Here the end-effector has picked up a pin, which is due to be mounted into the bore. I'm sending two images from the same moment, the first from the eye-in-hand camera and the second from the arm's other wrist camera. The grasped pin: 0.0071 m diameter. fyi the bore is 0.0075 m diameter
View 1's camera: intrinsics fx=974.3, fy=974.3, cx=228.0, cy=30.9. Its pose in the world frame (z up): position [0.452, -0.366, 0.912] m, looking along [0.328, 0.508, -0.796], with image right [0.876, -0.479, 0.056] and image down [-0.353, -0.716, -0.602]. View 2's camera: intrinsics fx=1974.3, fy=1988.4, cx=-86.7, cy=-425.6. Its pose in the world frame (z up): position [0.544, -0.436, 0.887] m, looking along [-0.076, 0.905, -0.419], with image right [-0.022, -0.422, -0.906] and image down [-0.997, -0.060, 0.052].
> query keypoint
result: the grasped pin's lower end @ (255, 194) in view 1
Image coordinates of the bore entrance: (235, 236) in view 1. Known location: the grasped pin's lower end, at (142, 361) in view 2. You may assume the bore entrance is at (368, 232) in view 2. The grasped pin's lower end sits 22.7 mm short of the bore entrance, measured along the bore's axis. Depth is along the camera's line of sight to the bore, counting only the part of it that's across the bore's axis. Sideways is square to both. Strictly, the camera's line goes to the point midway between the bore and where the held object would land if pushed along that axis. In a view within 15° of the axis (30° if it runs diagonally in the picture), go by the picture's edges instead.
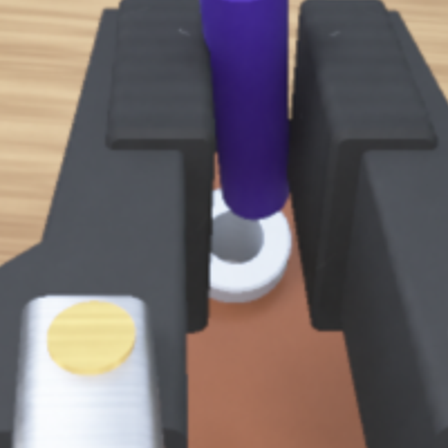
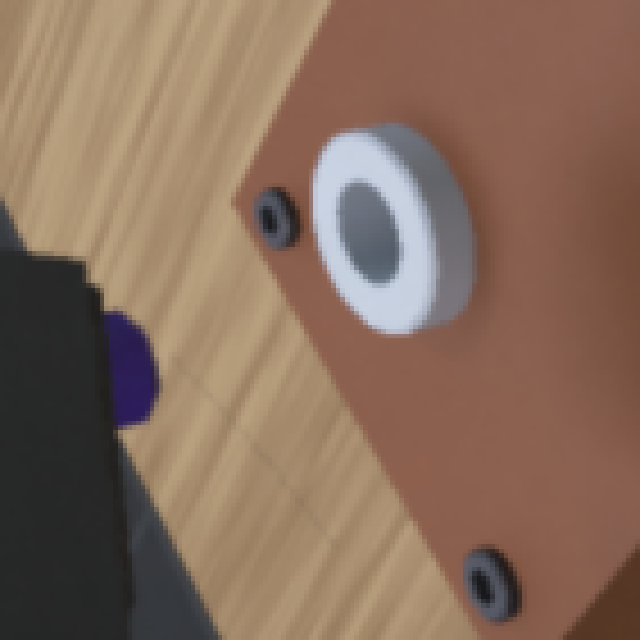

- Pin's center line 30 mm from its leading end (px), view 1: (245, 8)
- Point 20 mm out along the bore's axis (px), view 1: (246, 157)
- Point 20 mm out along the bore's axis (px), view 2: (133, 288)
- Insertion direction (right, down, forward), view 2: [0.91, -0.05, 0.42]
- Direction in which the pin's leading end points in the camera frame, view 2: [0.93, -0.12, 0.34]
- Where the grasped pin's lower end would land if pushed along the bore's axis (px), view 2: (417, 291)
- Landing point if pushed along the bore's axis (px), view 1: (241, 281)

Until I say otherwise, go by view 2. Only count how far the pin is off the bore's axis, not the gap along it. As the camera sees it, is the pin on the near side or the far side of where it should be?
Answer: the near side
